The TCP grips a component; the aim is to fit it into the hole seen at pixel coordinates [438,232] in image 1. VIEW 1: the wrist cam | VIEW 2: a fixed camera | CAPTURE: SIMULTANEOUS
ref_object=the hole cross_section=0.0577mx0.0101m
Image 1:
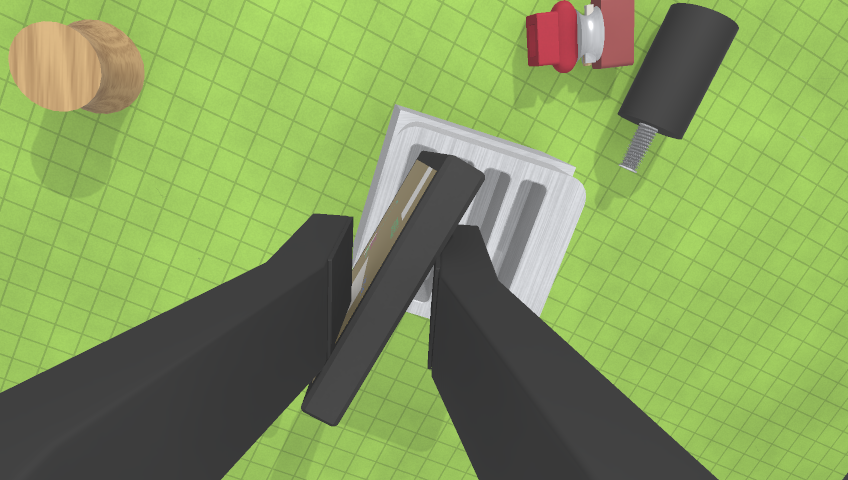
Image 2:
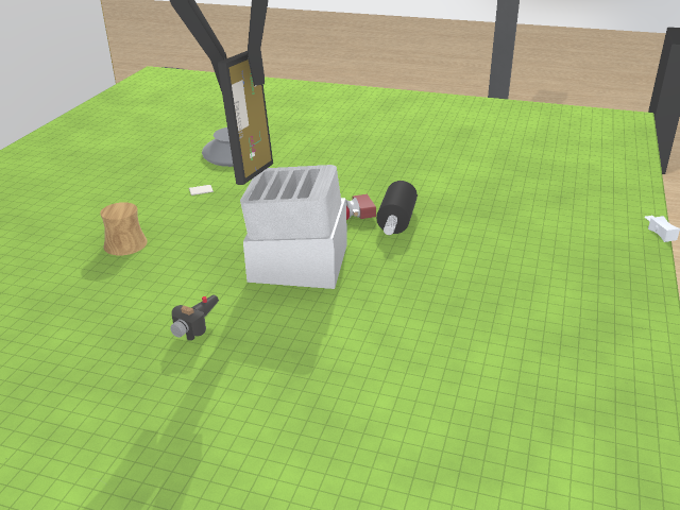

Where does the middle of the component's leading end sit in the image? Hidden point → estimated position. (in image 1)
(392, 222)

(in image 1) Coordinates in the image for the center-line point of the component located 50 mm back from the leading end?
(391, 247)

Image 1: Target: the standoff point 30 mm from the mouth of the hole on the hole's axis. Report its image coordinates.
(440, 254)

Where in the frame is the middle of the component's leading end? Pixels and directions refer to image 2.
(255, 174)

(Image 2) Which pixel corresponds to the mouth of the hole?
(277, 184)

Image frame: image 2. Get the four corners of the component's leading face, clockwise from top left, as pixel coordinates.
(237, 184), (266, 164), (272, 164), (243, 185)

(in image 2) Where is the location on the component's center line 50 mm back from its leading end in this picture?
(247, 117)

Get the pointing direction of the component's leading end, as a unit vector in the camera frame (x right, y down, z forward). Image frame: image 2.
[0.08, 0.90, 0.42]

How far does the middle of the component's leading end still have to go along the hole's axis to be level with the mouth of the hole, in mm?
10.3 mm

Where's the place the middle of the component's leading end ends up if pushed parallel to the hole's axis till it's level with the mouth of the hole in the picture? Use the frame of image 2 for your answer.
(257, 184)

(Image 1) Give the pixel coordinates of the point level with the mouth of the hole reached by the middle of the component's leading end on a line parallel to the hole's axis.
(393, 216)

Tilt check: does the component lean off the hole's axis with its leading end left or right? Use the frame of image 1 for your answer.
Left

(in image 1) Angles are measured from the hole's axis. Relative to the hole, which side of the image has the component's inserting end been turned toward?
Left

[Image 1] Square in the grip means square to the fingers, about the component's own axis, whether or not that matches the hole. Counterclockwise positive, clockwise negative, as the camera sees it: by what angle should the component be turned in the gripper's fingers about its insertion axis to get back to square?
26°

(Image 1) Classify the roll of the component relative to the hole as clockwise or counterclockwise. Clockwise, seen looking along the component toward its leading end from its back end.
Clockwise

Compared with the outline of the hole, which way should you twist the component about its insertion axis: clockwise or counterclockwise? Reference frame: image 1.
Twist it counterclockwise.

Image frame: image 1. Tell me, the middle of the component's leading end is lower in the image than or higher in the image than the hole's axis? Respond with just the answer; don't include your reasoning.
Higher

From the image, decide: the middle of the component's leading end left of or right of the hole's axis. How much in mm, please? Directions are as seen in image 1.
Left, 16.7 mm

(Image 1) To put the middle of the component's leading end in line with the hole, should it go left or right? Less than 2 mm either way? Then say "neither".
Right

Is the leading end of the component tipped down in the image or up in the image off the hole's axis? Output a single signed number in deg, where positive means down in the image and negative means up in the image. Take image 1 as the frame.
5

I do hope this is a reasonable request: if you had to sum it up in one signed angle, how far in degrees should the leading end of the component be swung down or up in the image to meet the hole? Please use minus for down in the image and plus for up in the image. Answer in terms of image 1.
+5°

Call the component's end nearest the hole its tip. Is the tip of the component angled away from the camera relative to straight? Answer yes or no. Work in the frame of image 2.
no

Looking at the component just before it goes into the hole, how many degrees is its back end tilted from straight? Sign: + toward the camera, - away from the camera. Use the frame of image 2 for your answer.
-5°

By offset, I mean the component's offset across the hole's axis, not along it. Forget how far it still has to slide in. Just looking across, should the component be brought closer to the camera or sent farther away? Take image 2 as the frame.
closer

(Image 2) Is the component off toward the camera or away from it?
away
